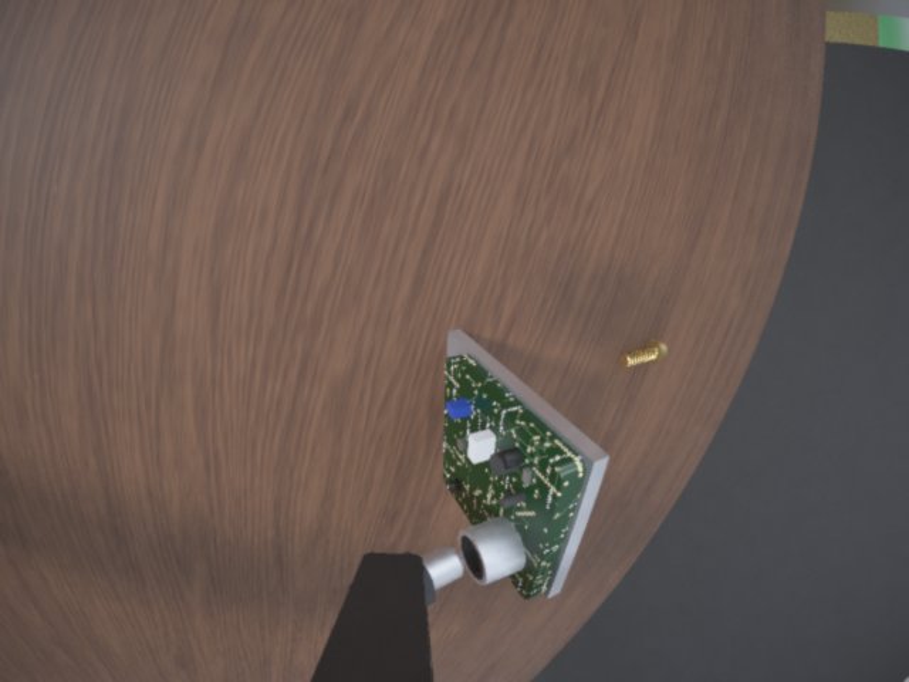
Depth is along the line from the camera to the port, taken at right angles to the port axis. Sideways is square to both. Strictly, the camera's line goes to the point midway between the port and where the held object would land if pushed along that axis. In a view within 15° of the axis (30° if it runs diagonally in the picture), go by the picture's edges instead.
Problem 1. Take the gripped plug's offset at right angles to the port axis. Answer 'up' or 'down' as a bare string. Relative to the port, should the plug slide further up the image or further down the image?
down
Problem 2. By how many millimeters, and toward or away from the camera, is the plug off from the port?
7.1 mm toward the camera.
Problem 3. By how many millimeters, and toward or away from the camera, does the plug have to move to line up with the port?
7.1 mm away from the camera.
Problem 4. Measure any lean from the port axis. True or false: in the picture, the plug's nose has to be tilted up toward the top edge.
False
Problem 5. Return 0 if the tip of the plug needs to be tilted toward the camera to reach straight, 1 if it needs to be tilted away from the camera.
0
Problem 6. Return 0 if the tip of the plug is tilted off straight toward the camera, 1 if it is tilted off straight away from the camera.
1
